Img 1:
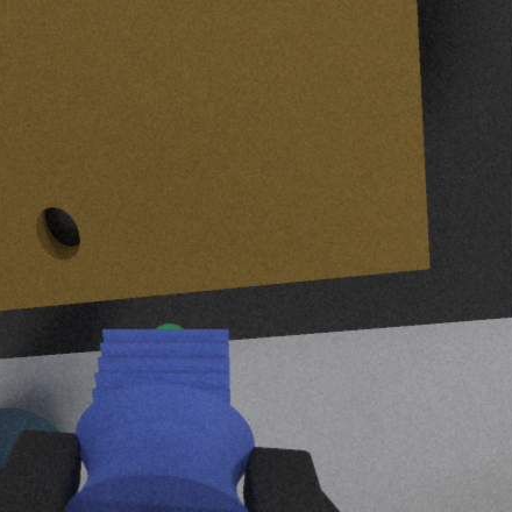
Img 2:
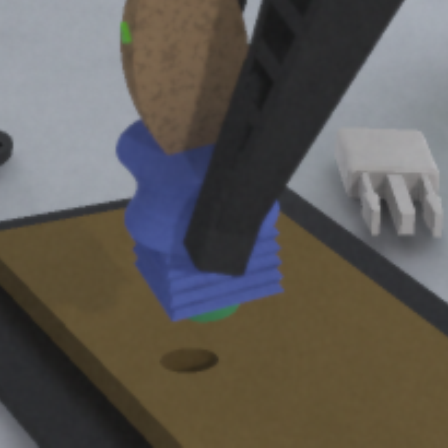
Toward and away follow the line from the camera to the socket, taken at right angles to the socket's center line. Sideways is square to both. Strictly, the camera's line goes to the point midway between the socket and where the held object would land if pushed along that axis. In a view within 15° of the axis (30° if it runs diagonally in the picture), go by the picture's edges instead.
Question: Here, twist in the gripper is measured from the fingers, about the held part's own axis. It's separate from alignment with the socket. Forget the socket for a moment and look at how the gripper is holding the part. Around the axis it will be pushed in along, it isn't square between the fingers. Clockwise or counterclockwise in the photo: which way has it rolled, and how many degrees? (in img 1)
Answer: counterclockwise, 6 degrees
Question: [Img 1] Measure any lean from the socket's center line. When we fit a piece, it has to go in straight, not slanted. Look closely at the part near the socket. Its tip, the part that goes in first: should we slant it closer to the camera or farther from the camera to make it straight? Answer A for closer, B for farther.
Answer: B
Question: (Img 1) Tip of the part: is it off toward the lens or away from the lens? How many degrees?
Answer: Toward the lens, 7°
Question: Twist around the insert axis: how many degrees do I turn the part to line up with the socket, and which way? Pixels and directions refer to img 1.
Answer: 9°, counterclockwise
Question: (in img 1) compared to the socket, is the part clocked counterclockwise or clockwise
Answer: clockwise
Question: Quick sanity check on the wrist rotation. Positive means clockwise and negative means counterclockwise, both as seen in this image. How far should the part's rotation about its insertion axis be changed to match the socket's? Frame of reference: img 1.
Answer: -9°
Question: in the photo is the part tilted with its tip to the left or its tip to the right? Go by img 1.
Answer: left
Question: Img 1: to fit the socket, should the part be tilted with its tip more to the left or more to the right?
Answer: right
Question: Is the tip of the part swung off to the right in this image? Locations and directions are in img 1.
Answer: No.
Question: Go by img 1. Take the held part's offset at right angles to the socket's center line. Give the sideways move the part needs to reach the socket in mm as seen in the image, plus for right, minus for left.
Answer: -25.5 mm
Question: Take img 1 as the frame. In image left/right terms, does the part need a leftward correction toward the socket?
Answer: Yes
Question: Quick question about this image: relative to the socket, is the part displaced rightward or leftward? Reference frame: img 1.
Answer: It's displaced rightward.
